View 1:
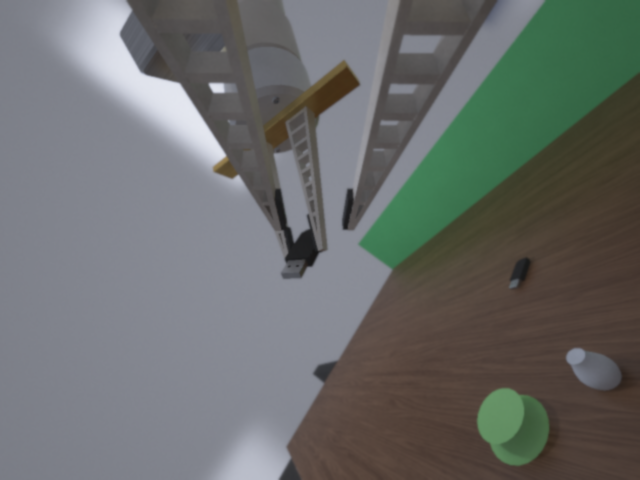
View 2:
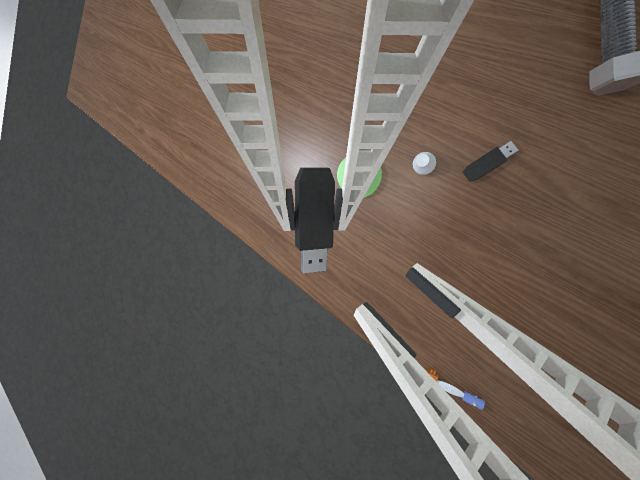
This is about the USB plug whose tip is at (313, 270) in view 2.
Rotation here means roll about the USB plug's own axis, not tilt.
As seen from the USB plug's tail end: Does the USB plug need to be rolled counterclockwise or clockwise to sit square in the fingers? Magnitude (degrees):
Clockwise, 18.4°
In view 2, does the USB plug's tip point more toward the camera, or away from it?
Away
